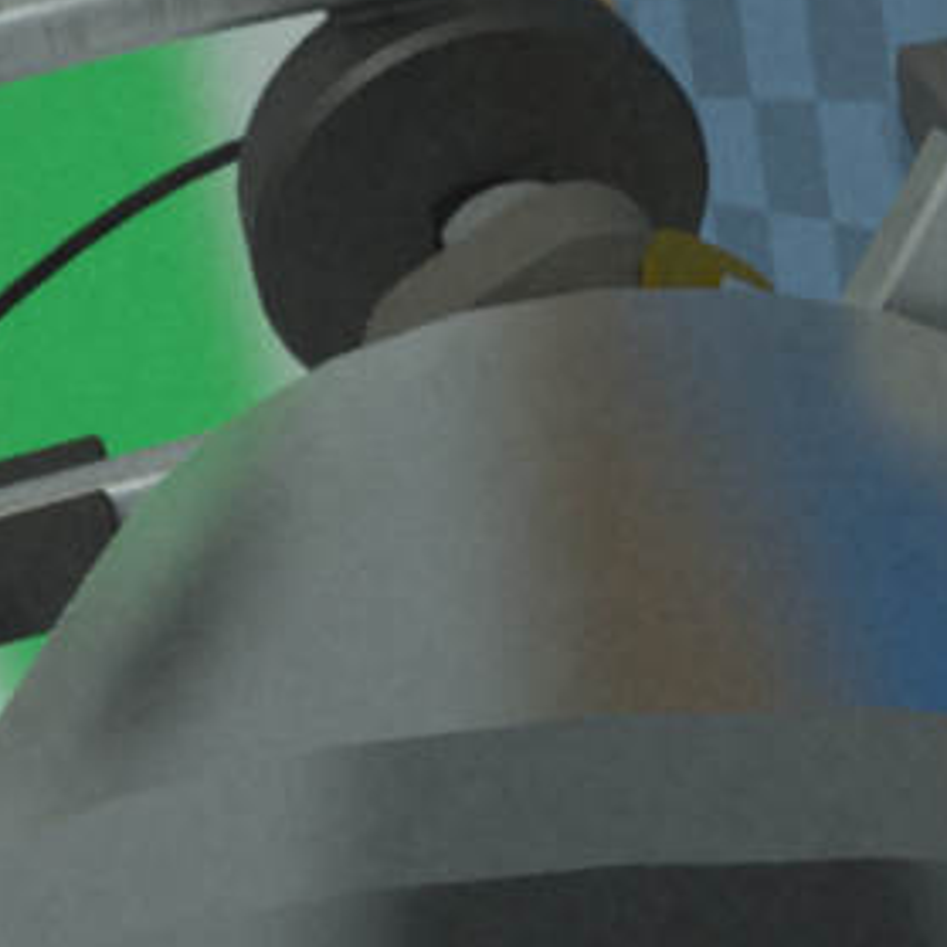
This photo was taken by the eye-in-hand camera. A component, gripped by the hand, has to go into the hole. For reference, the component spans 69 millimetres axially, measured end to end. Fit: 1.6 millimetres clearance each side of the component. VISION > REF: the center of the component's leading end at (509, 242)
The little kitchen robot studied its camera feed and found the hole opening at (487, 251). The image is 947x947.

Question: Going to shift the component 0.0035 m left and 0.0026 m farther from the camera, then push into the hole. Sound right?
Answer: No. Tilt the component's tail end 5° closer to the camera, pivoting on its leading end. Roll it 30° clockwise, as seen from its tail end. Then make that move, and slide it straight in.
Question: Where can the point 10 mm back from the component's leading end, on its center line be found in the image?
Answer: (531, 286)
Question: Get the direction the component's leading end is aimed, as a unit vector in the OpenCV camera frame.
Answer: [-0.36, -0.68, 0.64]
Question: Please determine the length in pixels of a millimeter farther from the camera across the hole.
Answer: 5.3
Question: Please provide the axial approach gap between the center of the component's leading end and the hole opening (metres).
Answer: 0.0036 m
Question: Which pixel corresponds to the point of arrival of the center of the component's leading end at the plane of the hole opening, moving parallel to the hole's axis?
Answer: (502, 228)
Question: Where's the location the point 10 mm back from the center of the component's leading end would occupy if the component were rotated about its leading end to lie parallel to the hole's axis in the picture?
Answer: (530, 281)
